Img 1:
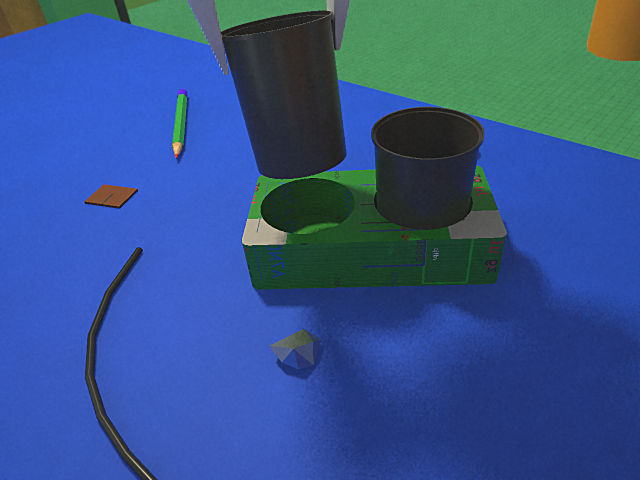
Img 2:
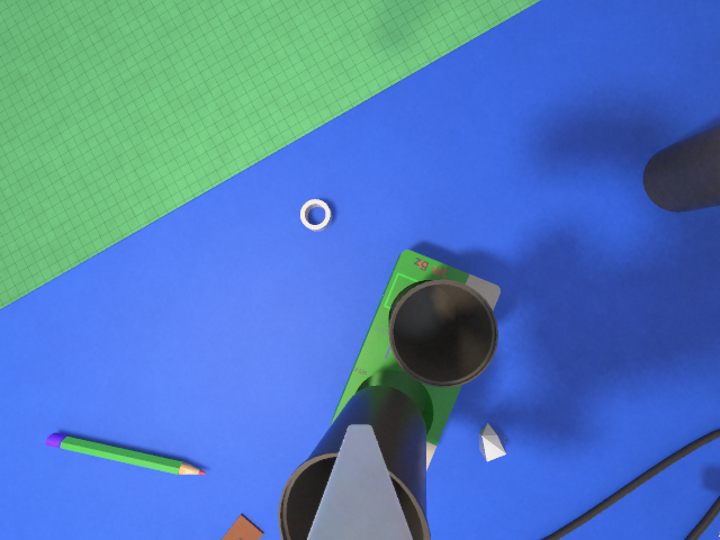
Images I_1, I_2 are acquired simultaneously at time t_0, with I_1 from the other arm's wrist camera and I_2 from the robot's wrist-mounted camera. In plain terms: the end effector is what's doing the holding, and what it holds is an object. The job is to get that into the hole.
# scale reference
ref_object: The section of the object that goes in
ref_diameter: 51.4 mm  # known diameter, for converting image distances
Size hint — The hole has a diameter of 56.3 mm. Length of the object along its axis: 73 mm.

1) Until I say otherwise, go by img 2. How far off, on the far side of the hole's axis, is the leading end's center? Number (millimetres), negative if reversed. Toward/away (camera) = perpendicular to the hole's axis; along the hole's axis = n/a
-2.0
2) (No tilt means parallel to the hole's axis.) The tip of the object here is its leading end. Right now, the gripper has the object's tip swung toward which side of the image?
Right
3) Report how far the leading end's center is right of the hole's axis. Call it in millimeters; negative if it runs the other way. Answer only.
-6.6
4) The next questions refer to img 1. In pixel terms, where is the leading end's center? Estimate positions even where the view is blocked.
(302, 159)
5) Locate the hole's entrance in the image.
(307, 203)
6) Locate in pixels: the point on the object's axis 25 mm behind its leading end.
(293, 117)
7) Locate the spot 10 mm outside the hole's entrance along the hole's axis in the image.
(305, 189)
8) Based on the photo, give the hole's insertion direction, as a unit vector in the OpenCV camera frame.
[0.08, 0.77, 0.63]
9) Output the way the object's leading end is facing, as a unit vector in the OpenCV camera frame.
[0.17, 0.85, 0.50]
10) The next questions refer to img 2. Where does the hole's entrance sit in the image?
(392, 411)
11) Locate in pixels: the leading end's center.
(382, 427)
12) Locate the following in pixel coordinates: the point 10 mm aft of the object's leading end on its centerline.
(379, 437)
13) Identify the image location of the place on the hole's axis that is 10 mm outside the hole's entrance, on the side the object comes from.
(392, 418)
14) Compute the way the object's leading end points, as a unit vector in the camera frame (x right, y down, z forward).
[0.24, -0.01, 0.97]
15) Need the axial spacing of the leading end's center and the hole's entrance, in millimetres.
26.1
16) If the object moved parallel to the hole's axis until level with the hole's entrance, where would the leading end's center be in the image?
(382, 408)
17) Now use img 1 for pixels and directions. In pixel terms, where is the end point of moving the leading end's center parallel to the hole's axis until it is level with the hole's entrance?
(306, 197)
